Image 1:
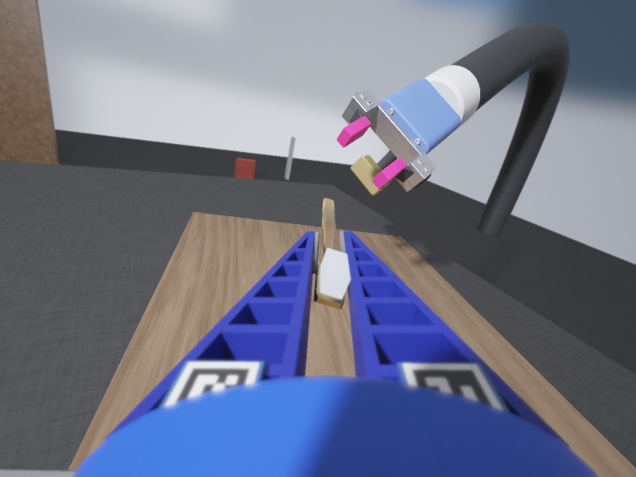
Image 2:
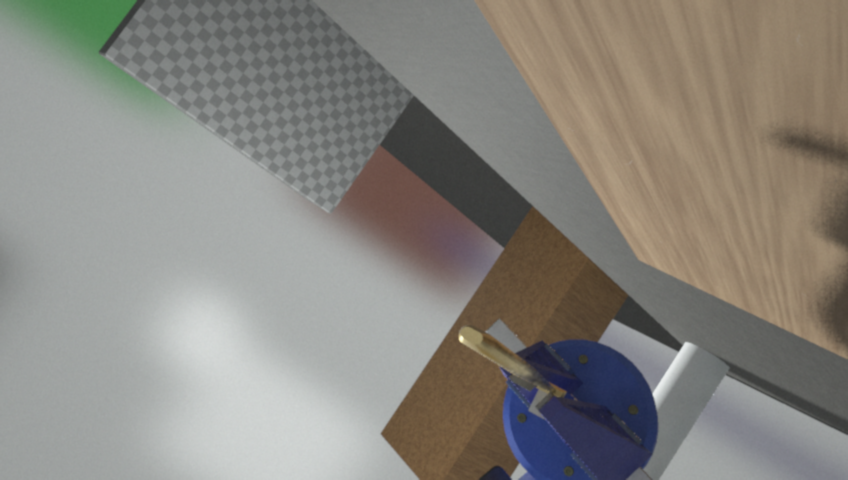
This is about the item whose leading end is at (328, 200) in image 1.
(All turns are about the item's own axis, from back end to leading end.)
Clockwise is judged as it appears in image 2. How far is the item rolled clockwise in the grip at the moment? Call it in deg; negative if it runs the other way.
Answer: -19

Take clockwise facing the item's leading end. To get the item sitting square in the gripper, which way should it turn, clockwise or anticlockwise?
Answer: clockwise

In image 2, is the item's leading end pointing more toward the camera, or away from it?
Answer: toward

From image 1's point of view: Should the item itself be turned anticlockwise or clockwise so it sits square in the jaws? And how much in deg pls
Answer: anticlockwise, 19 degrees

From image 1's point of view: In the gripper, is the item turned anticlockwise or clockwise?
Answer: clockwise
